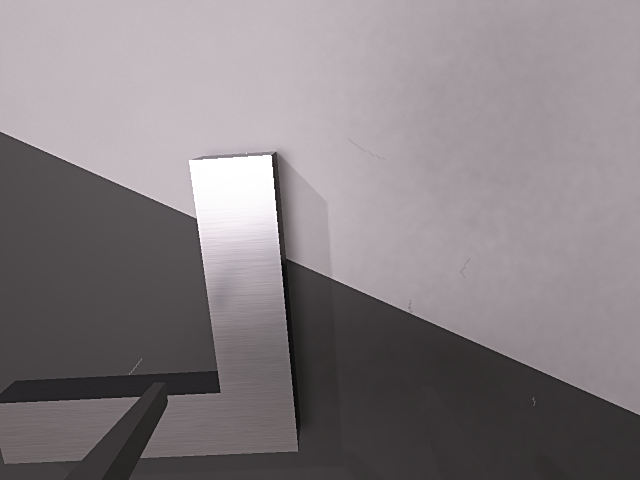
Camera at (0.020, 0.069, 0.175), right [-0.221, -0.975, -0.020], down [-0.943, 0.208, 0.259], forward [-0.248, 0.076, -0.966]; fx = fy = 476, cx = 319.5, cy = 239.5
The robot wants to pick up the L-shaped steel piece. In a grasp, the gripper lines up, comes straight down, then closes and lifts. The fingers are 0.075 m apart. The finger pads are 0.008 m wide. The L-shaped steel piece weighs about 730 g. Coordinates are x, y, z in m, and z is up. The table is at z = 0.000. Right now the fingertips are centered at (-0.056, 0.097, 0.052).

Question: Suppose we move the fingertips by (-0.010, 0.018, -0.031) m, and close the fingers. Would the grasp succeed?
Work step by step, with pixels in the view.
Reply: Open fingertips: (154, 376) and (359, 379)
Their height above the table: 0.021 m
Way in: clear.
Between the pads: nothing. They close 0.004 m short of it.
Answer: No.

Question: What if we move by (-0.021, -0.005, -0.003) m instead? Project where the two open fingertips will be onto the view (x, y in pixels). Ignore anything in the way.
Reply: (205, 442) and (446, 446)

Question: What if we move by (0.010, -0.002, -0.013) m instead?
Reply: (177, 341) and (415, 344)

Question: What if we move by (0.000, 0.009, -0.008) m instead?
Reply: (147, 383) and (387, 387)
